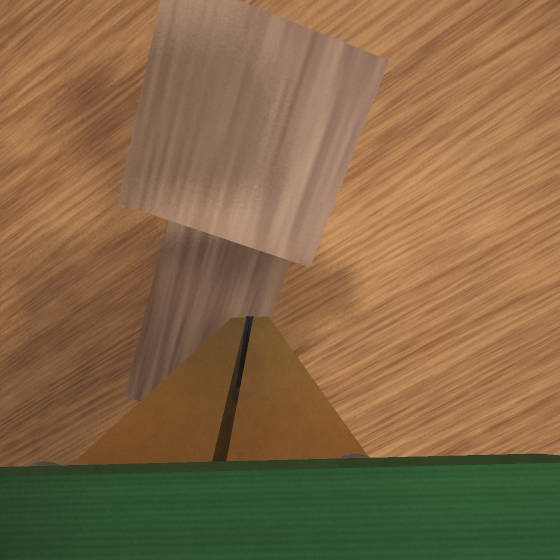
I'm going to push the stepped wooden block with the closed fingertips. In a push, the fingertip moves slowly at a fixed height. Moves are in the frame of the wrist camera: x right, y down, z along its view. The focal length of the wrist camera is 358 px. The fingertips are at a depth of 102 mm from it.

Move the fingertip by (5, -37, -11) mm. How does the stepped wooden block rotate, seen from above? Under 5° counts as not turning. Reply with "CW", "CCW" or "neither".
CCW
